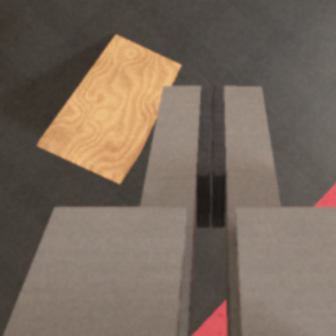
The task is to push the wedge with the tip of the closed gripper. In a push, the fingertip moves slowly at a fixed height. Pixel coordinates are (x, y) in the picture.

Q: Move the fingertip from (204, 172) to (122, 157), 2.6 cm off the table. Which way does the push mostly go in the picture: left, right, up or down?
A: left

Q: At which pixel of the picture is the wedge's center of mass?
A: (115, 112)

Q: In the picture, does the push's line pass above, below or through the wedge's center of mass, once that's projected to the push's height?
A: Below it

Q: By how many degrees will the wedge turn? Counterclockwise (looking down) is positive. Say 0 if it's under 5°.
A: -29
